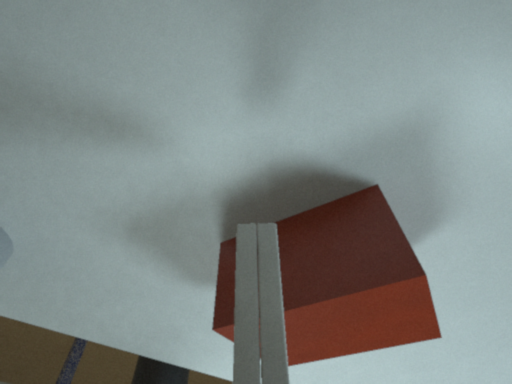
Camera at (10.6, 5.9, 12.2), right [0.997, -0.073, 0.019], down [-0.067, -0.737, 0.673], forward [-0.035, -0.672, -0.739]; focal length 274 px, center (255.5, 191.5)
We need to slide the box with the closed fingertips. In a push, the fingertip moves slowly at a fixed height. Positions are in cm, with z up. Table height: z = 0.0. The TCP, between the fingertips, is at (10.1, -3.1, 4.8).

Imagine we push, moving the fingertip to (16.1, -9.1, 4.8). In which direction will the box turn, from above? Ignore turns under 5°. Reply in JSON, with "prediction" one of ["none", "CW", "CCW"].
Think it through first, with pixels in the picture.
The push goes from (256, 231) to (370, 293).
In the picture, it goes mostly right.
The center of mass is at (322, 286). Projected to the push's height, it's at (327, 313).
The push's line passes above the center of mass.
Pushing right, above the center of mass, turns it clockwise.
Answer: {"prediction": "CW"}

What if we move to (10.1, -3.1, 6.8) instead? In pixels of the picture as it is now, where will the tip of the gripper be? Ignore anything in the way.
(258, 274)
